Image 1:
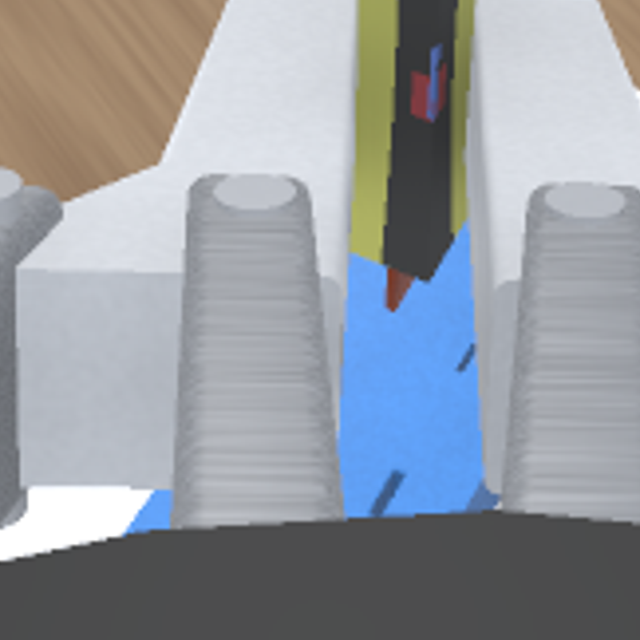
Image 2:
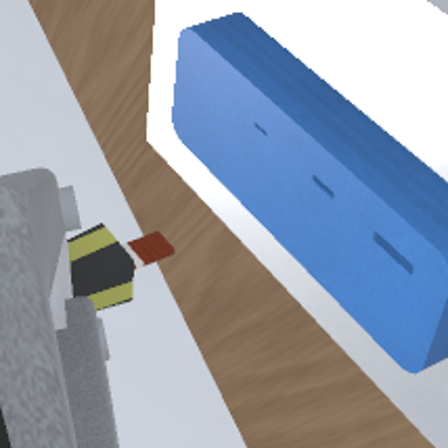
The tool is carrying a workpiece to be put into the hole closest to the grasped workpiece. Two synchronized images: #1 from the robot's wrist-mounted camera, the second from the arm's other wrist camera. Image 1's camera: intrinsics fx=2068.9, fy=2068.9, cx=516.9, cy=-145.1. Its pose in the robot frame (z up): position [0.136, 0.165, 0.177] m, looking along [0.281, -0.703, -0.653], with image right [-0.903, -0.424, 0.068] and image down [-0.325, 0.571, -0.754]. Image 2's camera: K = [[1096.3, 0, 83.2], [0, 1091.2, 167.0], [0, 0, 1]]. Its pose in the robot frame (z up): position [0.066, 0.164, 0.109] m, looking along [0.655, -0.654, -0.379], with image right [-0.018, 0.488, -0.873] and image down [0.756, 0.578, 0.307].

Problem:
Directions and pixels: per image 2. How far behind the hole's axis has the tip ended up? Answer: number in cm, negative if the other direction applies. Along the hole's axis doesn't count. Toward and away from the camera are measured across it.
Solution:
0.07
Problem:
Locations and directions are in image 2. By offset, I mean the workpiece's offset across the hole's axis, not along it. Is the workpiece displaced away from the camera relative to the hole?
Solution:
Yes
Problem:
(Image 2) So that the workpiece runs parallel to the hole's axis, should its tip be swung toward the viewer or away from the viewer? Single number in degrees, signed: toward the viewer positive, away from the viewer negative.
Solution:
0
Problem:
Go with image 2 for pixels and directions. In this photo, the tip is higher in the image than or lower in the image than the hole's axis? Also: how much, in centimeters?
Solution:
0.09 cm higher
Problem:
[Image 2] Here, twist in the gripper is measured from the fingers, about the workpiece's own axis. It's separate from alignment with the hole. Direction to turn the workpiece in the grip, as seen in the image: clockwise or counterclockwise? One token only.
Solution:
counterclockwise
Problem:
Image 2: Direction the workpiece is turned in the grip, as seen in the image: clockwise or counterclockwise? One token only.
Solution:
clockwise
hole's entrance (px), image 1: (387, 493)
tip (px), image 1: (402, 289)
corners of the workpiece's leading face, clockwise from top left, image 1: (410, 266), (420, 270), (394, 313), (384, 309)
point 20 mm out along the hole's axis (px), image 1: (393, 360)
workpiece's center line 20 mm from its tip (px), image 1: (411, 124)
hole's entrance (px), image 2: (322, 187)
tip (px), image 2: (166, 242)
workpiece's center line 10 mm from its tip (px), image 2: (107, 265)
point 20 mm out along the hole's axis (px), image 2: (217, 228)
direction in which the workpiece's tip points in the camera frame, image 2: [0.87, -0.31, 0.38]
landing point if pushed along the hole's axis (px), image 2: (317, 182)
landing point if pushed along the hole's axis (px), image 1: (392, 482)
